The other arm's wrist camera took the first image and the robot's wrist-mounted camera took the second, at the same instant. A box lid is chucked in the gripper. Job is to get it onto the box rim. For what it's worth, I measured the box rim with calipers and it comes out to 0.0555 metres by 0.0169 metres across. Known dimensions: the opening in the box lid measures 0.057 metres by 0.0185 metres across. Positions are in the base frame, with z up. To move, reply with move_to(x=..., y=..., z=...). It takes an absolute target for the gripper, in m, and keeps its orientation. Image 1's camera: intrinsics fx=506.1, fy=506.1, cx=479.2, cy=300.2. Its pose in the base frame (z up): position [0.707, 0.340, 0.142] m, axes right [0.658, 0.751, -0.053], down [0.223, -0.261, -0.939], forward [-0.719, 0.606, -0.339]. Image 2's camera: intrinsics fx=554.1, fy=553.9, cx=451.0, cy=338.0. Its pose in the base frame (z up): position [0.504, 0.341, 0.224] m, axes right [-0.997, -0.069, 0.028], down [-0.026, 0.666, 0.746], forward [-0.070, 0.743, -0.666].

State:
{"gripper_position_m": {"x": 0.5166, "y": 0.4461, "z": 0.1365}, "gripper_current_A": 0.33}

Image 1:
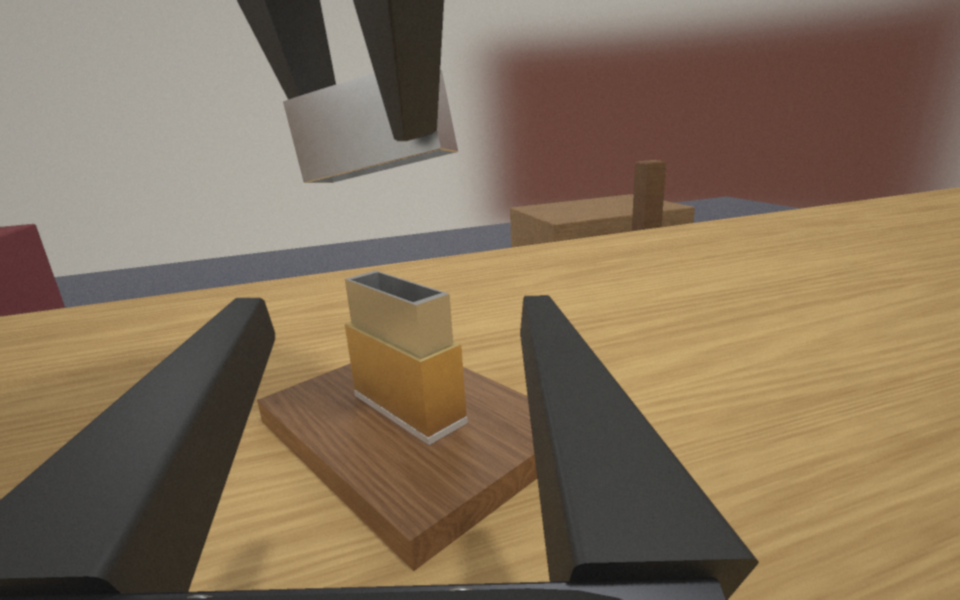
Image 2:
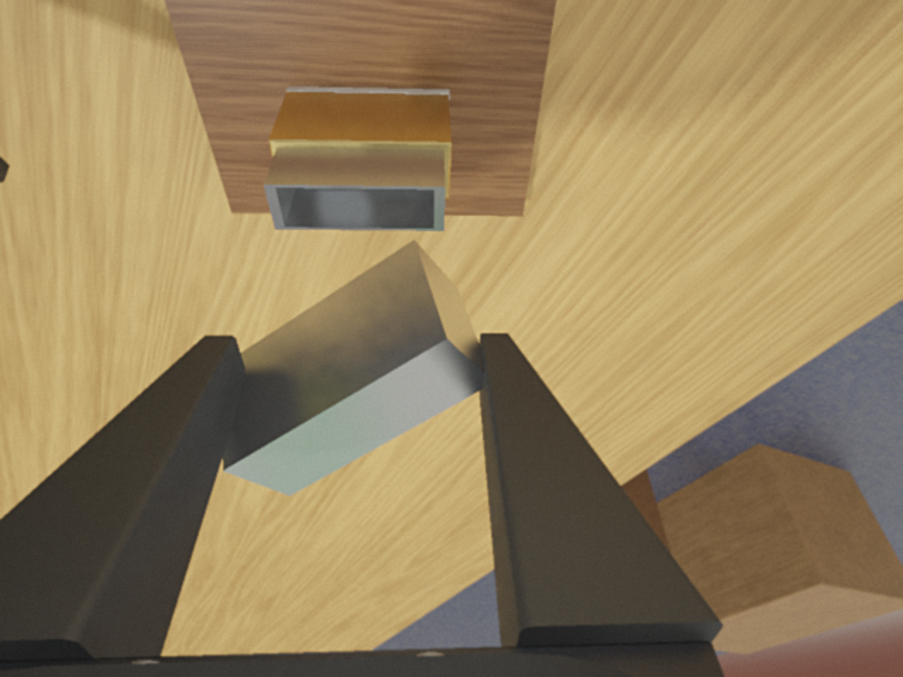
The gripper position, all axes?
{"x": 0.5166, "y": 0.4461, "z": 0.1365}

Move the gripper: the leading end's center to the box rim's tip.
move_to(x=0.5166, y=0.4454, z=0.0865)
